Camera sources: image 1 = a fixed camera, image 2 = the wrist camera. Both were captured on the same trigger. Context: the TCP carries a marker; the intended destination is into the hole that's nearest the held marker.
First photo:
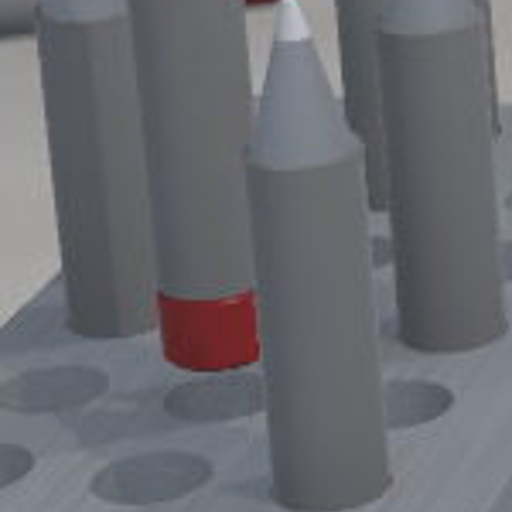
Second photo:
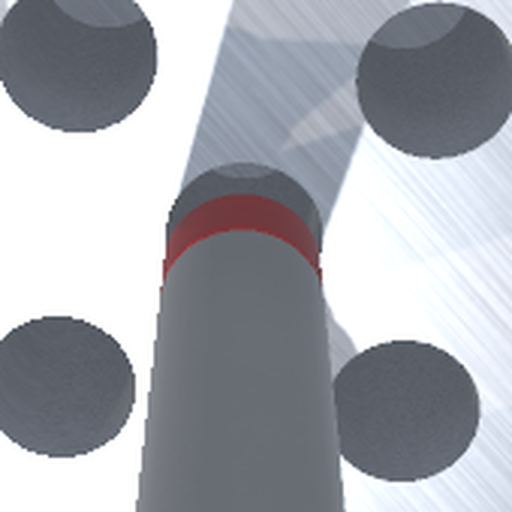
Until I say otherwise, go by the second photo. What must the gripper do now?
It's lined up and straight, so slide it straight in.
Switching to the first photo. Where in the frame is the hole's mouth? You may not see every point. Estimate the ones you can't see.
x=222, y=397
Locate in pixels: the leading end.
x=219, y=351
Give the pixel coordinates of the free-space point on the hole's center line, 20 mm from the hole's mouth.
x=209, y=263
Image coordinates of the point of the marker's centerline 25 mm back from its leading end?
x=203, y=182
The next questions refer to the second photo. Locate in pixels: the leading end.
x=242, y=265
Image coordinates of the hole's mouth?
x=243, y=238
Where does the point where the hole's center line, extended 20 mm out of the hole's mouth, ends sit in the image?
x=243, y=315
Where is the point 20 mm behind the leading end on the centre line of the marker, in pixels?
x=241, y=348
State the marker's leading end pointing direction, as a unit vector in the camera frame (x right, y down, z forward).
[0.01, -0.28, 0.96]
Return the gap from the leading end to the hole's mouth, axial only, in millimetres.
7
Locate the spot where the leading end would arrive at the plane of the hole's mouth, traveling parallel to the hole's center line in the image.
x=242, y=240
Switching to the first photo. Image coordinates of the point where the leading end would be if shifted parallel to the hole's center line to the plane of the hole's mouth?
x=224, y=396
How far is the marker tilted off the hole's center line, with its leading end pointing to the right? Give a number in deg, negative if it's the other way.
0
